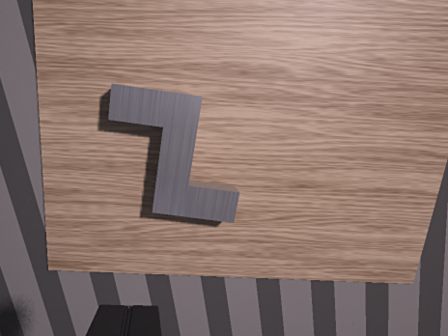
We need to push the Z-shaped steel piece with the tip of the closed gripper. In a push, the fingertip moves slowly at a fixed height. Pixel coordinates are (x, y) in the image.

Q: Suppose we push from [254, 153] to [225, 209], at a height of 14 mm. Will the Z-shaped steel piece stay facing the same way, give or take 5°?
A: No.
